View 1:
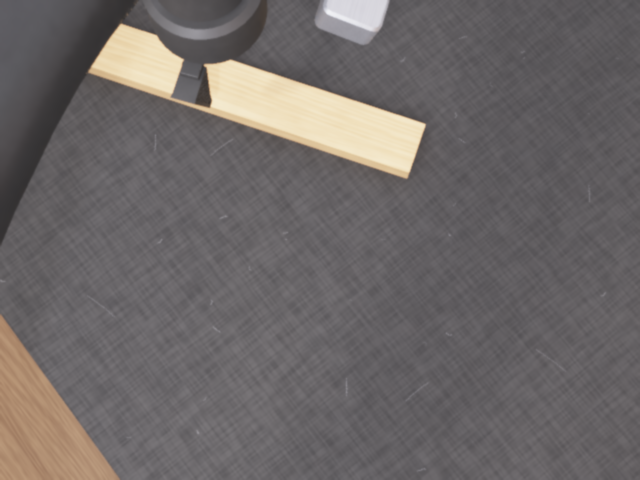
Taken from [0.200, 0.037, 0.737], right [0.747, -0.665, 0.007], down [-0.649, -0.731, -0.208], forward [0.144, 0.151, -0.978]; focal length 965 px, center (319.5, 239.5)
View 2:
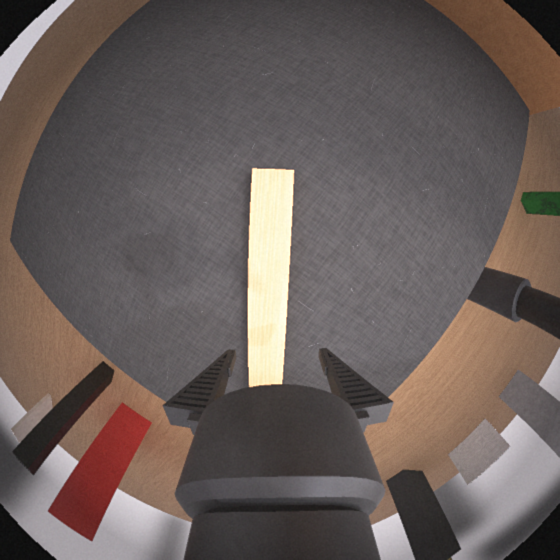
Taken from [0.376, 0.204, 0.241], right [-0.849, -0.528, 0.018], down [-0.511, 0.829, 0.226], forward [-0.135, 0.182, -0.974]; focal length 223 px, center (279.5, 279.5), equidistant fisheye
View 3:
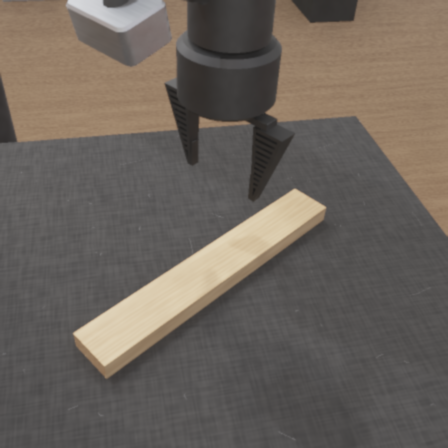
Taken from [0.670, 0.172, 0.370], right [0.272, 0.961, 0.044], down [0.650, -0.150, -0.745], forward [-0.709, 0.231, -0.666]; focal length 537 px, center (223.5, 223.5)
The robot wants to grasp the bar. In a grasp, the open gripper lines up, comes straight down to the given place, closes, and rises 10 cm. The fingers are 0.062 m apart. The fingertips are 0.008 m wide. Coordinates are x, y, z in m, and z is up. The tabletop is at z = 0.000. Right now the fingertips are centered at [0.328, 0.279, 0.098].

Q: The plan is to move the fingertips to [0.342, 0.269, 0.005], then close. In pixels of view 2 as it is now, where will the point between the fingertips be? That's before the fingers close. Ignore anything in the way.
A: [270, 296]

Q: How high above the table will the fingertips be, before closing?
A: 0.005 m

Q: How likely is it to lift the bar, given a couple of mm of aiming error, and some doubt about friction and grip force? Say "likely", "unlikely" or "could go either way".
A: likely
